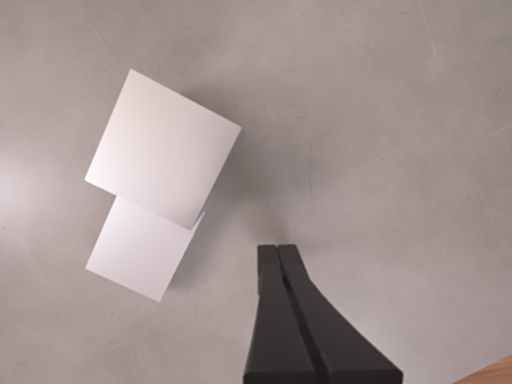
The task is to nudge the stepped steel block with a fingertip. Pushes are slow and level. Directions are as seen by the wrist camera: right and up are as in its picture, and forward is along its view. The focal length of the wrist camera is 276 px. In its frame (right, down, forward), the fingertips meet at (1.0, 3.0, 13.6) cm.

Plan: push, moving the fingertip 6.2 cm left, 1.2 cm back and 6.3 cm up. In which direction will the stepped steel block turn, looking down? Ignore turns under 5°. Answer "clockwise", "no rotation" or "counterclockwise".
counterclockwise

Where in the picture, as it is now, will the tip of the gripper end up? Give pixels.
(142, 118)

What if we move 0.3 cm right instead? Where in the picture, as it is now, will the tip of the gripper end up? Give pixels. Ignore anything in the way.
(283, 252)

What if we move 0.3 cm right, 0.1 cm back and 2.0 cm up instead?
(282, 212)

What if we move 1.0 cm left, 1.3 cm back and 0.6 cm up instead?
(255, 245)
